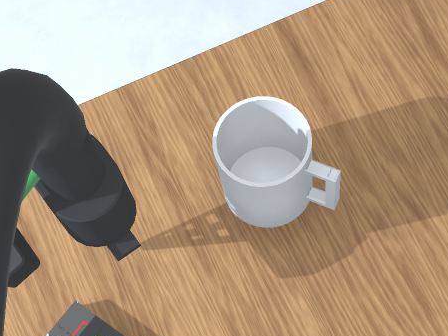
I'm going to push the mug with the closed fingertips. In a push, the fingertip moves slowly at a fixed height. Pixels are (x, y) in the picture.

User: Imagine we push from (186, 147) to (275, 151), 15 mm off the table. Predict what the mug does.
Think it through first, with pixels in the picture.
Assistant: In the picture, it goes mostly right.
The center of mass is at (271, 170). Projected to the push's height, it's at (273, 182).
The push's line passes above the center of mass.
Pushing right, above the center of mass, turns it clockwise.
Answer: It slides, and turns clockwise by about 35° (seen from above).
